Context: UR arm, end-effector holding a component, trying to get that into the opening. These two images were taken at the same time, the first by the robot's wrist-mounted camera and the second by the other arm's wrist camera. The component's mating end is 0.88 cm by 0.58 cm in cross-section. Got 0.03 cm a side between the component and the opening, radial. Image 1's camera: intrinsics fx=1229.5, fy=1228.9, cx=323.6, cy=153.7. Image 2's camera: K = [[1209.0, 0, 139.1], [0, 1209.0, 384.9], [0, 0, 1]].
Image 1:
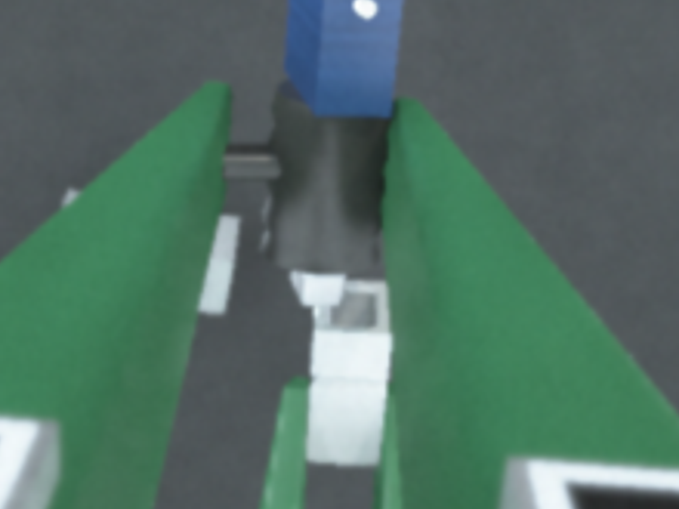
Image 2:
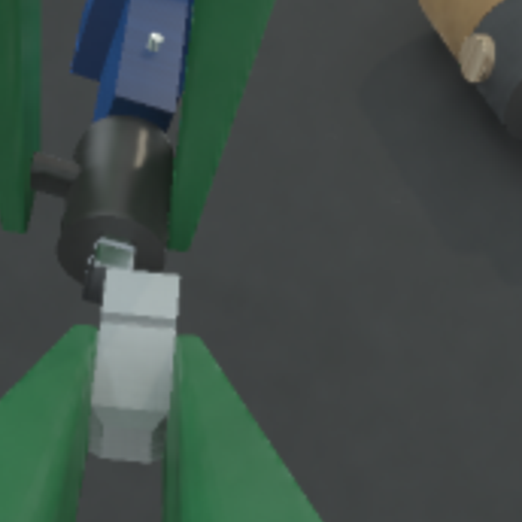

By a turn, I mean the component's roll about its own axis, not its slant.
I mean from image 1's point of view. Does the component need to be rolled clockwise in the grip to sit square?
yes
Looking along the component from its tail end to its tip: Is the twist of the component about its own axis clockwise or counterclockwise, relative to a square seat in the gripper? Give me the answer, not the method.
counterclockwise
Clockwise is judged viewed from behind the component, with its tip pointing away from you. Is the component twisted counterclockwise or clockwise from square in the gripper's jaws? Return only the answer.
counterclockwise
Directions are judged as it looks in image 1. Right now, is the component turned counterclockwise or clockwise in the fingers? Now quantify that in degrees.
counterclockwise, 13°
